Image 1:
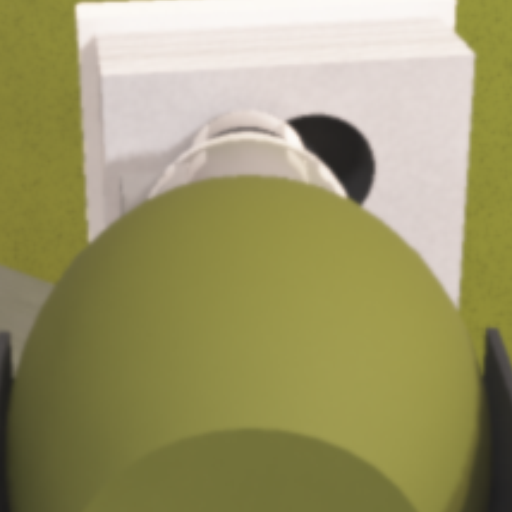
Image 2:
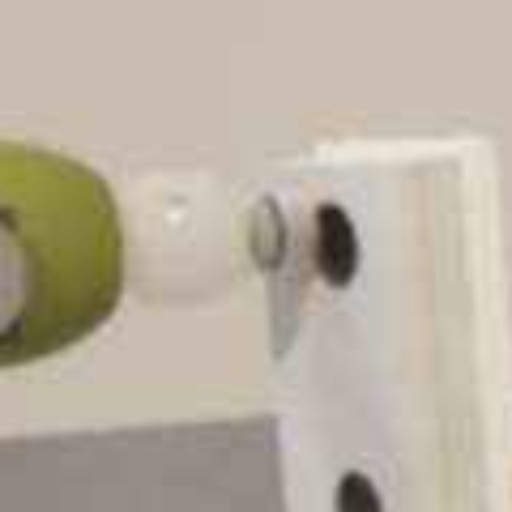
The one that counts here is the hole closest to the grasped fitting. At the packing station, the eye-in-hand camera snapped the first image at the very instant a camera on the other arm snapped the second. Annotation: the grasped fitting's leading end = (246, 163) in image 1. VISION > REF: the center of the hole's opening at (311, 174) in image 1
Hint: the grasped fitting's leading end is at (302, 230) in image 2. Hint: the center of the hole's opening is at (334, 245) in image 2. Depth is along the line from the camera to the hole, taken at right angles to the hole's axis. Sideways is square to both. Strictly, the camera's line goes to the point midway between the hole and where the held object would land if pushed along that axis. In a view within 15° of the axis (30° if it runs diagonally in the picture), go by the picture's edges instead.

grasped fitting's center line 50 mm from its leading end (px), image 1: (248, 408)
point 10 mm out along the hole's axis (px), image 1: (329, 213)
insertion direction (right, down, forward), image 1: [-0.16, -0.36, 0.92]
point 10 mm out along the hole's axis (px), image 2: (282, 253)
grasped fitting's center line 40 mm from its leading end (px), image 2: (64, 249)
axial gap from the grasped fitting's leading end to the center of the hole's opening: 1.1 mm
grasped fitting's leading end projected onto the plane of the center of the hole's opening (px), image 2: (308, 229)
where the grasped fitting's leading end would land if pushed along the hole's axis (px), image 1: (245, 159)
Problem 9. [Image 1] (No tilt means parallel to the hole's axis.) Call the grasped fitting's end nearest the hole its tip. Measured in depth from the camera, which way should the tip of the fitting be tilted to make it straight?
Toward the camera
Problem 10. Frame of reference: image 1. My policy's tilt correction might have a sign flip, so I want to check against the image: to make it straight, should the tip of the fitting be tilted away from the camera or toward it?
The tip should be tilted toward the camera.
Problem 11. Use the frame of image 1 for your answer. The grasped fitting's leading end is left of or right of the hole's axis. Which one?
left
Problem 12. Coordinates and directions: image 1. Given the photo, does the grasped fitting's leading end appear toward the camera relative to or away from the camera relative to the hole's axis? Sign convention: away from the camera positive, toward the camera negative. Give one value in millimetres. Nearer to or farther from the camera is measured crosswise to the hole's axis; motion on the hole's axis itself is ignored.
-5.0
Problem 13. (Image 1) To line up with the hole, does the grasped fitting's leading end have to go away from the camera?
yes
